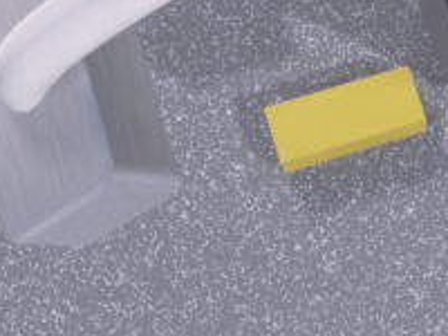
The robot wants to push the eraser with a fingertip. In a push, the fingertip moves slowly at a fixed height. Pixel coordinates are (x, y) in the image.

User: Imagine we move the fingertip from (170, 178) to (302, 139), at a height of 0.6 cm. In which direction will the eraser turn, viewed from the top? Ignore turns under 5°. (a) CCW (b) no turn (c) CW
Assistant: b
